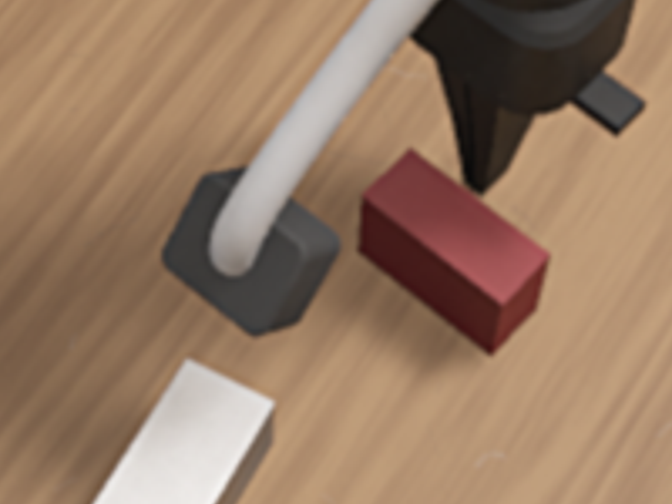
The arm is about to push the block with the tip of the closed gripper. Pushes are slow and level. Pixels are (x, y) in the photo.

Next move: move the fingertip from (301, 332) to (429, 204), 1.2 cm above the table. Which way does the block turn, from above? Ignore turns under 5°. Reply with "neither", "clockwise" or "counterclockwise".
clockwise
